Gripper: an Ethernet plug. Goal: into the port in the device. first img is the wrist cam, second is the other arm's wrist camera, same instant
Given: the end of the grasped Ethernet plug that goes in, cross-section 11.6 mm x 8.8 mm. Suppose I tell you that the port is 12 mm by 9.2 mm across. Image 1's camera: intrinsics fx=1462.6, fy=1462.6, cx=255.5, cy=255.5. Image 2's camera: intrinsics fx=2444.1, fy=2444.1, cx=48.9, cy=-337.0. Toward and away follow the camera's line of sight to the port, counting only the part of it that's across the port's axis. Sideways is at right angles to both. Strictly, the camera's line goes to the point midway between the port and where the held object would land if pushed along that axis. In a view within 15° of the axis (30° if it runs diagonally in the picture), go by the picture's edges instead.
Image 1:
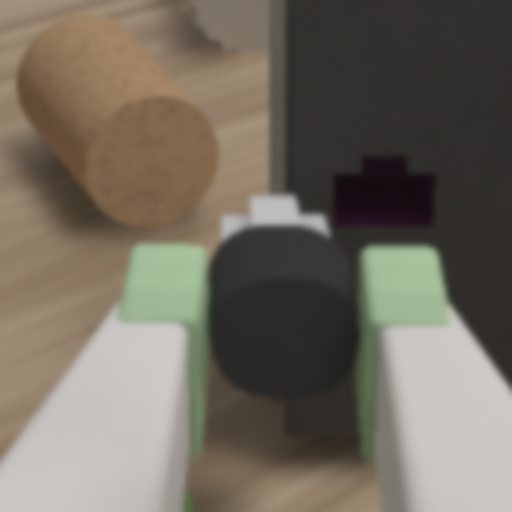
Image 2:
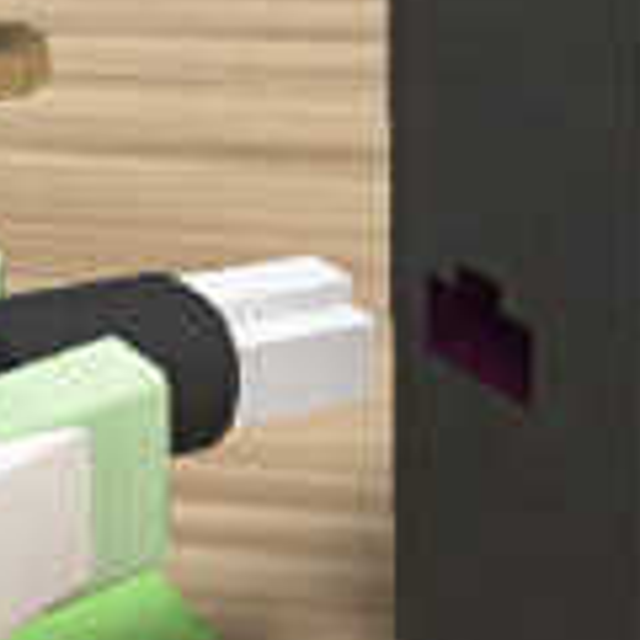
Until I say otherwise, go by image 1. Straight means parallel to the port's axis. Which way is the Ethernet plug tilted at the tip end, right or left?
Left

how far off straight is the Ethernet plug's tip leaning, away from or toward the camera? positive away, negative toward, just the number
+10°

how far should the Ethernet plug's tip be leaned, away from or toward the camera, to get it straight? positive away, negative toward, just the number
-10°

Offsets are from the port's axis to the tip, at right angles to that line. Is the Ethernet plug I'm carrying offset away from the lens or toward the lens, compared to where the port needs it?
It's offset away from the lens.

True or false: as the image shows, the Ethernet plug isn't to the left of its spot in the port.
False
